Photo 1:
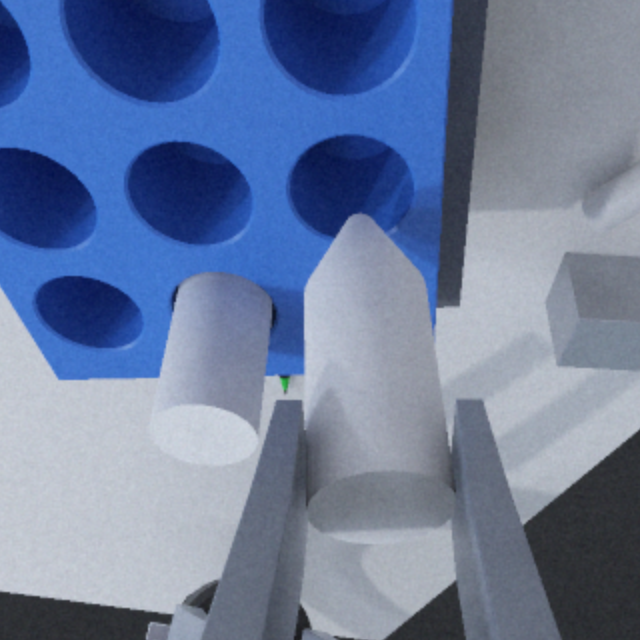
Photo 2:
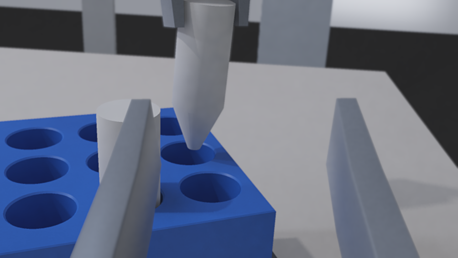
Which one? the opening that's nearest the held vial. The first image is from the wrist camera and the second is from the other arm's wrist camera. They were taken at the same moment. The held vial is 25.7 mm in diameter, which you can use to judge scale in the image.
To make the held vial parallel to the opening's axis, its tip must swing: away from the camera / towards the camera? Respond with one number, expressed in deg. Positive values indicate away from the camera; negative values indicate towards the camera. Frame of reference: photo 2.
1

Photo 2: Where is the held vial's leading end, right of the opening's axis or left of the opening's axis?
right

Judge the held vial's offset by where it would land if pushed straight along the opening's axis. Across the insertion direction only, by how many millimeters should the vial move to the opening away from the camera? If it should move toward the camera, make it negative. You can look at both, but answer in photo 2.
+4.2 mm

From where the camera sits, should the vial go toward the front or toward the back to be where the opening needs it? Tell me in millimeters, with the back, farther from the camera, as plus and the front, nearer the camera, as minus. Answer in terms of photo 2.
+4.2 mm

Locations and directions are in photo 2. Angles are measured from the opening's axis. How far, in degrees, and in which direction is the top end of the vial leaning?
3° to the right

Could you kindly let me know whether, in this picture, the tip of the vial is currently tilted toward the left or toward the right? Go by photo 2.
The tip is tilted toward the left.
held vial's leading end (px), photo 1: (359, 225)
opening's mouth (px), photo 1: (351, 193)
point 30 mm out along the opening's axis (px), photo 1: (349, 288)
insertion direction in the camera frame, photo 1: [0.01, -0.83, 0.56]
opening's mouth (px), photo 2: (187, 152)
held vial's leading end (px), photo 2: (193, 147)
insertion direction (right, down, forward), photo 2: [-0.05, 0.92, 0.39]
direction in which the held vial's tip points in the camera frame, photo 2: [-0.11, 0.92, 0.37]
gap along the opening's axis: 4.8 mm
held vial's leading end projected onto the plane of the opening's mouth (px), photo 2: (193, 155)
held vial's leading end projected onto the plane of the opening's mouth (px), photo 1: (360, 211)
